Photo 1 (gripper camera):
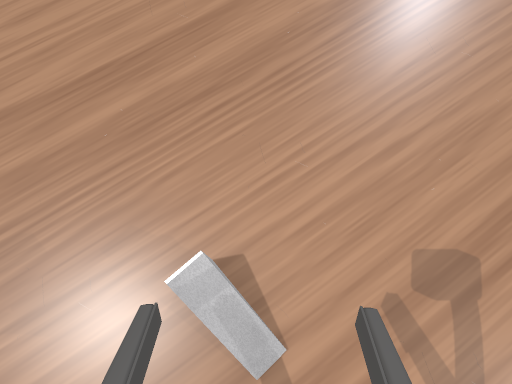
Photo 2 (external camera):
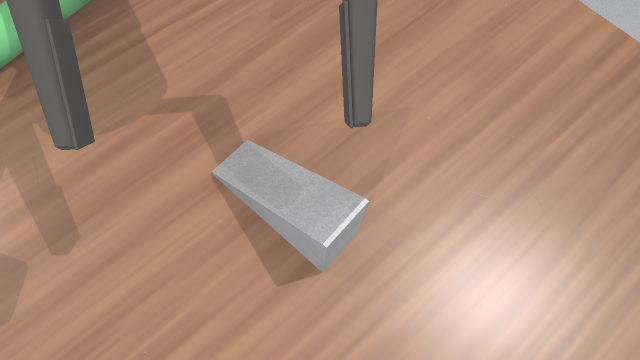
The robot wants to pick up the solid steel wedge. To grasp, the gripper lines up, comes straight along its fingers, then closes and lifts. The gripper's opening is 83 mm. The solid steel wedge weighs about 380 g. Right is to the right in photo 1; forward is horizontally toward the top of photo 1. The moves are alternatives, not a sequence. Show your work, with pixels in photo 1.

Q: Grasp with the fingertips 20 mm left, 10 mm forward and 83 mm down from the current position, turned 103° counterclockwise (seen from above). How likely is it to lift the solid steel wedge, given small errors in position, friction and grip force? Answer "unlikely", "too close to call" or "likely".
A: Open fingertips: [218, 233] and [239, 358]
Their height above the table: -1 mm
Way in: a finger hits the solid steel wedge at [266, 355].
Answer: unlikely

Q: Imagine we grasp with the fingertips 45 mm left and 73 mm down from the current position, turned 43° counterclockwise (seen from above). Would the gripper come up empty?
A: Open fingertips: [134, 355] and [236, 262]
Their height above the table: 9 mm
Way in: clear.
The fingers overlap it by 30 mm from their tips.
Width at the pads: 24 mm
Once gripped, the pads press on it head-on.
Weight: about 380 g
Center of mass: [219, 303]
The pads can hold that.
Answer: No.

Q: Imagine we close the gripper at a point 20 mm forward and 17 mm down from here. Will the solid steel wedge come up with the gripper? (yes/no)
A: Open fingertips: [174, 267] and [343, 269]
Their height above the table: 65 mm
Way in: clear.
Between the pads: nothing. They close 46 mm to the side of it.
Answer: no

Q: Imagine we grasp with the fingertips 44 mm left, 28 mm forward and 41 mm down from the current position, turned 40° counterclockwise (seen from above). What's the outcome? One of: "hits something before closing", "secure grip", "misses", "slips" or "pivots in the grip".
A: Open fingertips: [119, 306] and [239, 213]
Their height above the table: 41 mm
Way in: clear.
The fingers overlap it by 10 mm from their tips.
Width at the pads: 25 mm
Once gripped, the pads press on it head-on.
Weight: about 380 g
Center of mass: [219, 303]
The pads can hold that.
Answer: secure grip

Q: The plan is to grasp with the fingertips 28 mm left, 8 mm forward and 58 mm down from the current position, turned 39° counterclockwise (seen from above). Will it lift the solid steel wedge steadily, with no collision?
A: Open fingertips: [153, 341] and [265, 251]
Their height above the table: 24 mm
Way in: clear.
The fingers overlap it by 13 mm from their tips.
Width at the pads: 25 mm
Once gripped, the pads press on it head-on.
Weight: about 380 g
Center of mass: [219, 303]
The pads can hold that.
Answer: Yes
